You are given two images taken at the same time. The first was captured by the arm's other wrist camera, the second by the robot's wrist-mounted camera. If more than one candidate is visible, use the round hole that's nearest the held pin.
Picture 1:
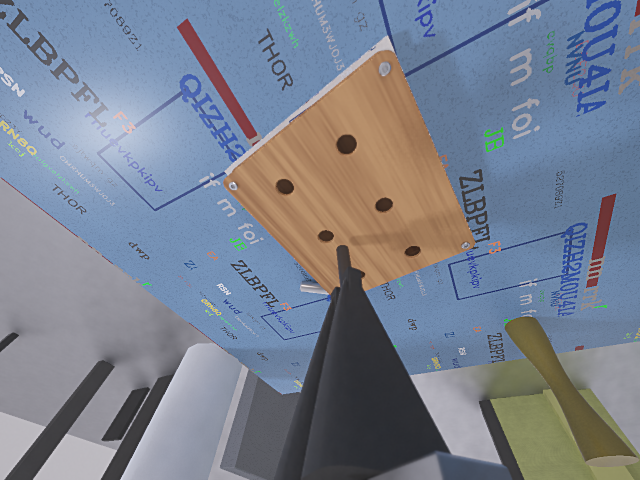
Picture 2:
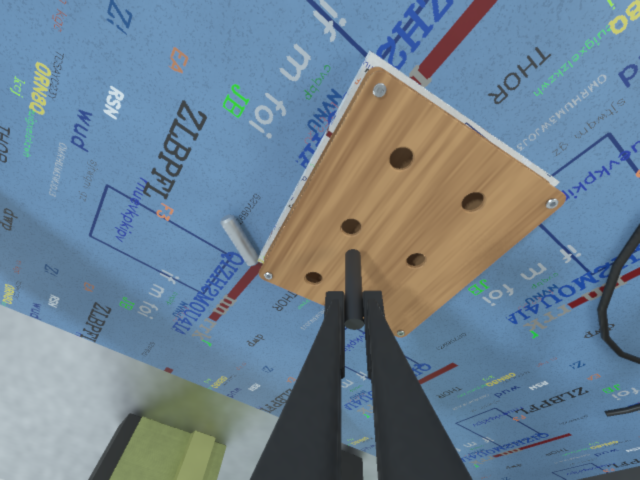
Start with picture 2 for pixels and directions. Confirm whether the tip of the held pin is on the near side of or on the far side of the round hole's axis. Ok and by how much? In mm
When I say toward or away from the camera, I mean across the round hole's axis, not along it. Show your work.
Picture 2: tip at x=352, y=254, round hole at x=351, y=228
Picture 1: tip at x=342, y=249, round hole at x=326, y=237
Let g be the gap along the axis, d the offset away from picture 2's camera, and s the offset to the right in picture 2
s ≈ 0.6 mm
In picture 2 it looks 12.6 mm out along the axis: 0.54 g + 0.84 d = 12.6
In picture 1 it looks 10.1 mm across the axis (right is positive): 0.95 d + 0.32 s = 10.1
Solving: g = 7.1 mm, d = 10.4 mm
=> Far side, 10.4 mm
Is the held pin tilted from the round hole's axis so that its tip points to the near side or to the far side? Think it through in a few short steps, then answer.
Tip at x=352, y=254
30 mm back along its center line: x=353, y=306
If it were straight, that would be at x=353, y=301
The difference has a component of 5.0 px to the far side
At about 1.74 px/mm, that's 5.0 / 1.74 = 2.9 mm
Its tail end leans asin(2.9 / 30) = 6° that way, so its tip points to the near side
=> Near side
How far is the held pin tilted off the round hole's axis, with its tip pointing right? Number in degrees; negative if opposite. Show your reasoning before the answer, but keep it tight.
Tip at x=352, y=254
30 mm back along its center line: x=353, y=306
If it were straight, that would be at x=353, y=301
The difference has a component of 0.0 px left
At about 2.53 px/mm, that's 0.0 / 2.53 = 0.0 mm
Its tail end leans asin(0.0 / 30) = 0° that way
=> 0
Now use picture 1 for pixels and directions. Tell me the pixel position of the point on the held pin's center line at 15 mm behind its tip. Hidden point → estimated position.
x=344, y=267
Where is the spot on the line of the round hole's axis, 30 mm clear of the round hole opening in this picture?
x=323, y=271
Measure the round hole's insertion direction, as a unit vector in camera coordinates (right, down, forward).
[0.07, -0.61, 0.79]
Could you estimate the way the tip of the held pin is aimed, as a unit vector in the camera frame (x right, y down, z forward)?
[-0.02, -0.64, 0.77]
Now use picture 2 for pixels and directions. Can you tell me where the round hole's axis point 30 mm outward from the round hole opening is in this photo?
x=351, y=269
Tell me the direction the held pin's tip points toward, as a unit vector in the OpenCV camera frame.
[0.06, -0.67, 0.74]
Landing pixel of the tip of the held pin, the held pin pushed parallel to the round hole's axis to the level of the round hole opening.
x=352, y=245
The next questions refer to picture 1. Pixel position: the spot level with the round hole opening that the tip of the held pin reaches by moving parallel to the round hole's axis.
x=342, y=242
